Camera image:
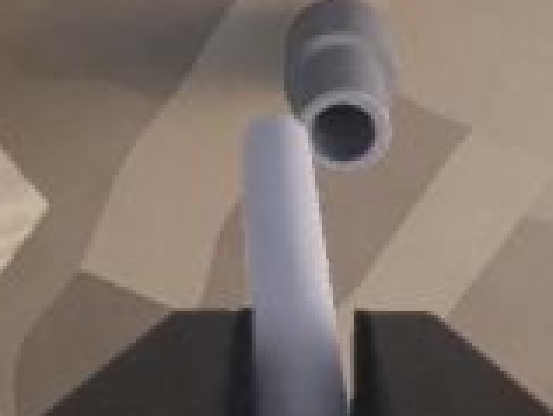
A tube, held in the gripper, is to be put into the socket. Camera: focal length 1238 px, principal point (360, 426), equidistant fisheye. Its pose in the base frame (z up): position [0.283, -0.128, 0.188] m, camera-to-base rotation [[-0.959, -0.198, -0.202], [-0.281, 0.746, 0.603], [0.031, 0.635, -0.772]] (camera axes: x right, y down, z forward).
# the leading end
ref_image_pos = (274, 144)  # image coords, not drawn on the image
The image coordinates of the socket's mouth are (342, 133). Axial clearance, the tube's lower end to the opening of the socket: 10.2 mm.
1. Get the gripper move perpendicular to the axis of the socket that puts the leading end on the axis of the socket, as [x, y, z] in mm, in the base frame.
[-9.6, 0.8, 0.0]
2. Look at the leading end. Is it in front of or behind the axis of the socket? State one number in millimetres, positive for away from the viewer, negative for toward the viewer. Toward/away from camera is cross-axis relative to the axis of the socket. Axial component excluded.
-3
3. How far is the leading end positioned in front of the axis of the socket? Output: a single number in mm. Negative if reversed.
3
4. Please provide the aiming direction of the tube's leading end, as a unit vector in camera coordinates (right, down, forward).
[-0.10, -0.63, 0.77]
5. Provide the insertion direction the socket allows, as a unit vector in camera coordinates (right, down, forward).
[-0.03, -0.64, 0.77]
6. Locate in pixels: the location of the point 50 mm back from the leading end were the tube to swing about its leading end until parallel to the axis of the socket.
(260, 376)
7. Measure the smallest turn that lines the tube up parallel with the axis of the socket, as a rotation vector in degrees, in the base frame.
[-1, 4, 0]
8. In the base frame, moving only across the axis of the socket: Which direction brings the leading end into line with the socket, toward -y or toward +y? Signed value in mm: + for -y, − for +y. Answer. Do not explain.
-1
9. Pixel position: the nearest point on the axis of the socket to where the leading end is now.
(344, 166)
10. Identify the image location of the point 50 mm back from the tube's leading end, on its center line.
(296, 375)
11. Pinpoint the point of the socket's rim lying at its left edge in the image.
(309, 132)
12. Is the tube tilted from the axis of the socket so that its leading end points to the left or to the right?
Left
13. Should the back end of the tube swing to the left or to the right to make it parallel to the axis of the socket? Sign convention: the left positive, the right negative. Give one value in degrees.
4
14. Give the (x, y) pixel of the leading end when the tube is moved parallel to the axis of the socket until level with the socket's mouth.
(276, 111)
